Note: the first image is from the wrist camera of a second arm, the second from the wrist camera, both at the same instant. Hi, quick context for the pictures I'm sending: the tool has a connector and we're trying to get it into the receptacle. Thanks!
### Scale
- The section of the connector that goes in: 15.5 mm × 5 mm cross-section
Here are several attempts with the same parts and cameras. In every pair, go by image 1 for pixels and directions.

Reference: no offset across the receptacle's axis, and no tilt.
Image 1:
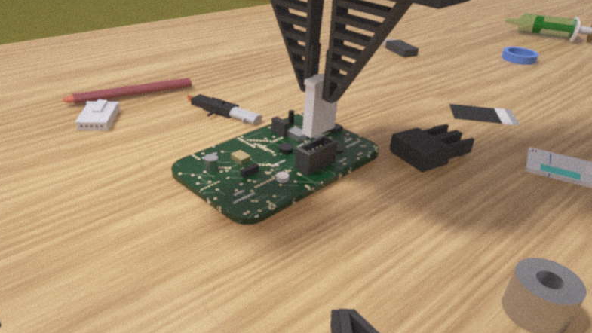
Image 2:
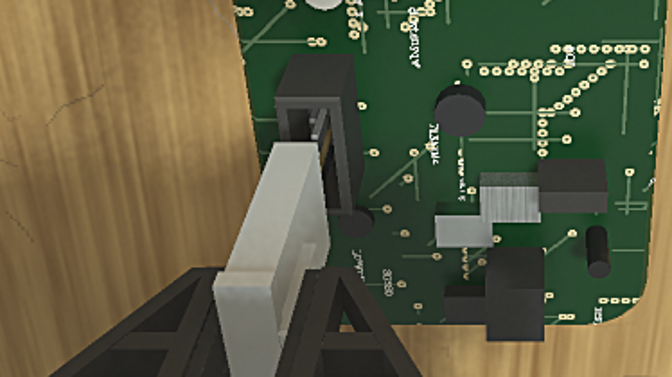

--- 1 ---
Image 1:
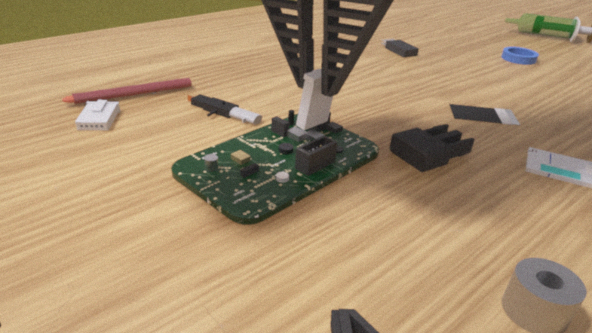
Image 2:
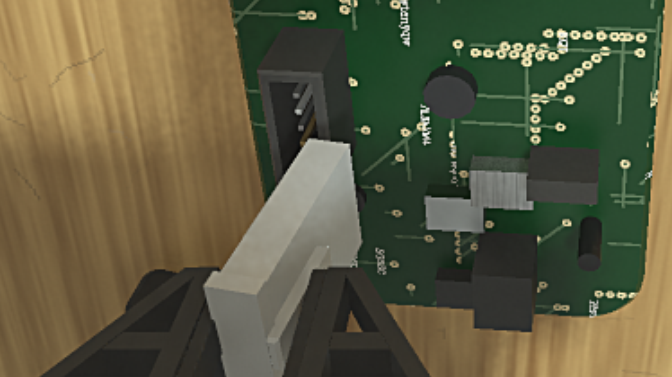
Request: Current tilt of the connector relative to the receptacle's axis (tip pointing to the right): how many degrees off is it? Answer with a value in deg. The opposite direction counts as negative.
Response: -7
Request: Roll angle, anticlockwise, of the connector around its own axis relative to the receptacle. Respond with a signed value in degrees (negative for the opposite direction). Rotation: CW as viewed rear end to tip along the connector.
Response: 0
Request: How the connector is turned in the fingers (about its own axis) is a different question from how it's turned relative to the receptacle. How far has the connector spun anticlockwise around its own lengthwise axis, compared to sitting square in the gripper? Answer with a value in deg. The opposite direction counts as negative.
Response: 0
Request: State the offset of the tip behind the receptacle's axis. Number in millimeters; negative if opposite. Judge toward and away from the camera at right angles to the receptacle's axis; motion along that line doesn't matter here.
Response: 6
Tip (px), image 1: (311, 123)
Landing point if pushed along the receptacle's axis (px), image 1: (310, 137)

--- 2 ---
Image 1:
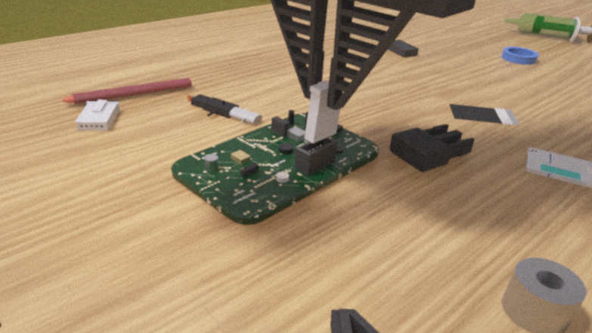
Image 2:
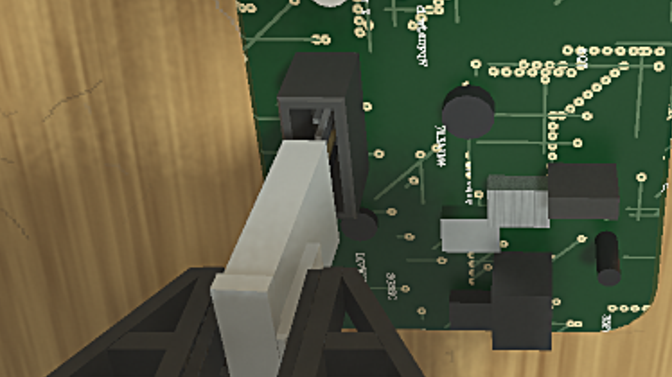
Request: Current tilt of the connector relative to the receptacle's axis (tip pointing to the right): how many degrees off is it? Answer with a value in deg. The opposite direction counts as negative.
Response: -3
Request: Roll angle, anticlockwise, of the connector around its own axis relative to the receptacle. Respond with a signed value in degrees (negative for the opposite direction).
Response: 0
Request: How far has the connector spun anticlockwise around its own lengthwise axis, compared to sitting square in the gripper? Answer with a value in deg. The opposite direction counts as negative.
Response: 0
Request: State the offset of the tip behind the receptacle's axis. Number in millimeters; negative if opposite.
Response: 1
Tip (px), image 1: (320, 136)
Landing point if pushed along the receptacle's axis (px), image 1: (319, 143)

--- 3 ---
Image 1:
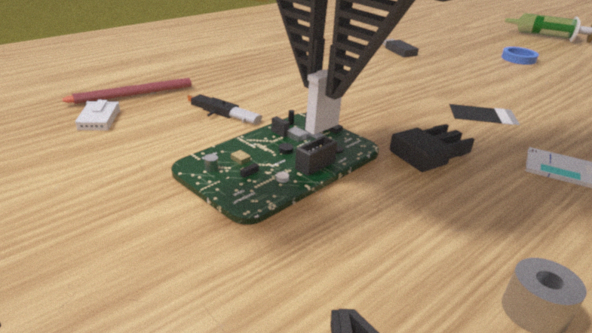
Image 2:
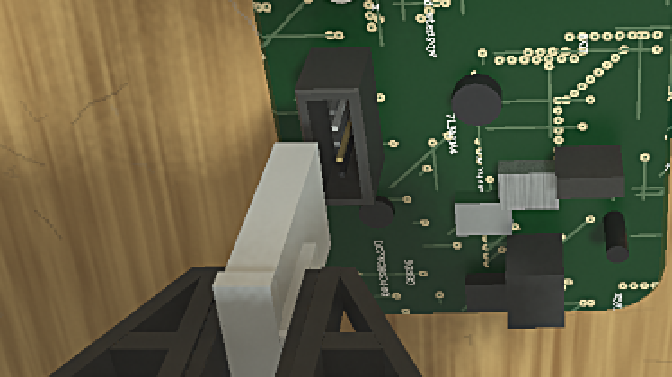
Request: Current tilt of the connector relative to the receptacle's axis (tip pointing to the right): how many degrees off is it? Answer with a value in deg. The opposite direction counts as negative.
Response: 0
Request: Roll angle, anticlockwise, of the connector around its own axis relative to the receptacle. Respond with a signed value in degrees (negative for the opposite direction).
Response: -2
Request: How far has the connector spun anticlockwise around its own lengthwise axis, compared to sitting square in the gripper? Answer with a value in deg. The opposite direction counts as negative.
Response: 0
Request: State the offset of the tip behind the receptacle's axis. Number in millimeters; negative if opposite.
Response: -2
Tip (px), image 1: (322, 127)
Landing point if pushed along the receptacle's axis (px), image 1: (320, 146)

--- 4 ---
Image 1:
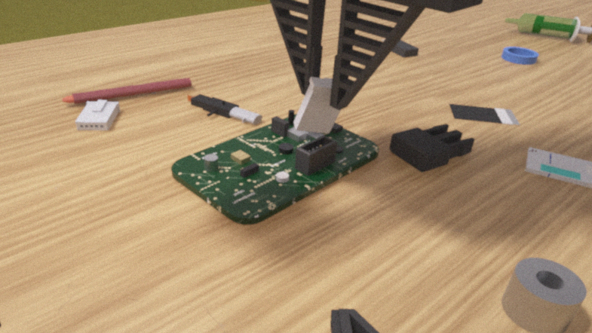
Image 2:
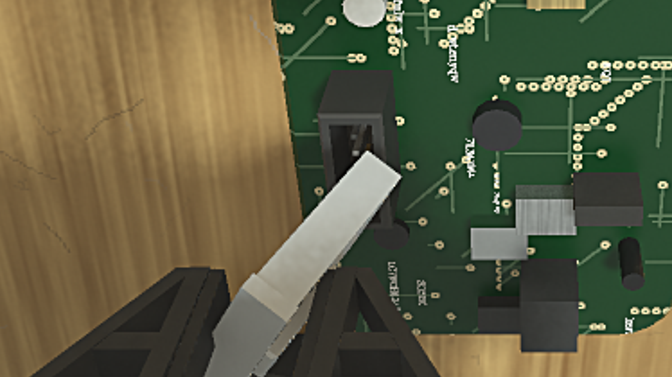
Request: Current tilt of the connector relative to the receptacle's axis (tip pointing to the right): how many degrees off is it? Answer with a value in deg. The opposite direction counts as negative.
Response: -16
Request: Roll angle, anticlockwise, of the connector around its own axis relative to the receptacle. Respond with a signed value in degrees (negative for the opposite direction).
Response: -31
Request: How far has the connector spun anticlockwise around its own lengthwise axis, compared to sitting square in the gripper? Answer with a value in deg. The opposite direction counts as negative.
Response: -31
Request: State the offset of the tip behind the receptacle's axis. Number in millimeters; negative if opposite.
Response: -1
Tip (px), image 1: (311, 128)
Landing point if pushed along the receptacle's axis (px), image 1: (309, 144)

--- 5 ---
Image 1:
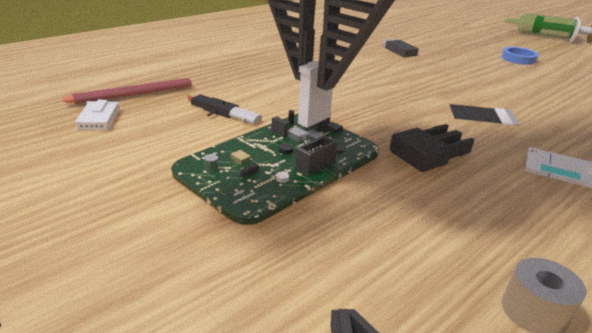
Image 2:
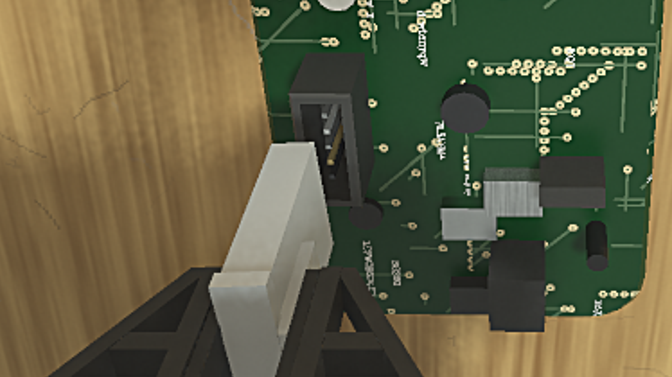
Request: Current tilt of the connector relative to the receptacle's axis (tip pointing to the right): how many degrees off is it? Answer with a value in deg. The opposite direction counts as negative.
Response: 1
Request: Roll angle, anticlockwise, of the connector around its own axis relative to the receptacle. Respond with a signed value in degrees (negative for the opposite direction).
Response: 3
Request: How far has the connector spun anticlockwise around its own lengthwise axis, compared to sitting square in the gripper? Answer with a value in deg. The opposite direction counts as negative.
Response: 3
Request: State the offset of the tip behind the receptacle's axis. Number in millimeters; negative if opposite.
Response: -2
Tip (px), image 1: (314, 120)
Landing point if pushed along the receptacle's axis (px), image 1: (312, 146)
